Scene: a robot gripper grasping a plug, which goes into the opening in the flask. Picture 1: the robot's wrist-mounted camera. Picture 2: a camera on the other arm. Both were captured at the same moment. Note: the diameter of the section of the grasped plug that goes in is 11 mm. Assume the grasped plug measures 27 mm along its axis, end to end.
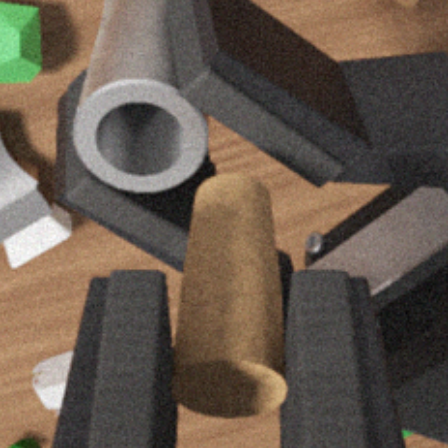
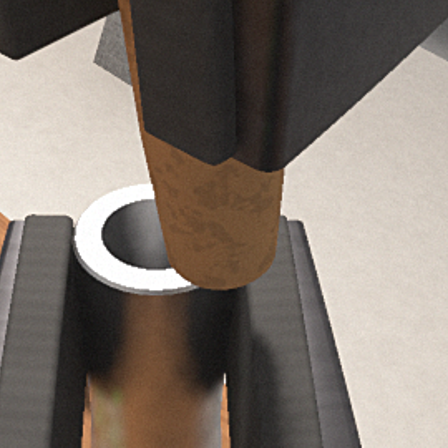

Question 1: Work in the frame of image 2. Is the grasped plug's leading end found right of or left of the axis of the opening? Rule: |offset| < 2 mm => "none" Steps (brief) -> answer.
Leading end at [221, 248], opening at [155, 232]
Gap along the axis ≈ 7.7 mm
Pushed straight in, it lands at [216, 308]
Its miss has a component of 63.4 px right
Scale that way ≈ 10.16 px/mm
Offset = 63.4 / 10.16 = 6.2 mm
Answer: right
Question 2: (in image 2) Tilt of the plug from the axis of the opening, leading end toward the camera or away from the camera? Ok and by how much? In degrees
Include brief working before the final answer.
Leading end at [221, 248]
10 mm back along its center line: [216, 157]
If it were straight, that would be at [228, 153]
The difference has a component of 3.8 px toward the camera
At about 7.42 px/mm, that's 3.8 / 7.42 = 0.5 mm
Its rear end leans asin(0.5 / 10) = 3° that way, so its leading end points away from the camera
Answer: away, 3°
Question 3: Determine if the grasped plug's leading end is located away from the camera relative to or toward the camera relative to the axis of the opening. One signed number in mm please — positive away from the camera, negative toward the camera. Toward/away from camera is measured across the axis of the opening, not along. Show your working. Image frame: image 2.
Image 2: leading end at [221, 248], opening at [155, 232]
Image 1: leading end at [233, 200], opening at [140, 140]
Let g be the gap along the axis, d the offset away from image 2's camera, and s the offset to the right in image 2
s ≈ 6.2 mm
In image 2 it looks -1.5 mm out along the axis: 0.75 g + 0.66 d - 0.04 s = -1.5
In image 1 it looks 5.8 mm out along the axis: 0.58 g - 0.51 d - 0.64 s = 5.8
Solving: g = 7.6 mm, d = -10.5 mm
Answer: -10.5
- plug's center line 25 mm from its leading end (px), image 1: [228, 376]
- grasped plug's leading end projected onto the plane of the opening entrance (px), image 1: [231, 163]
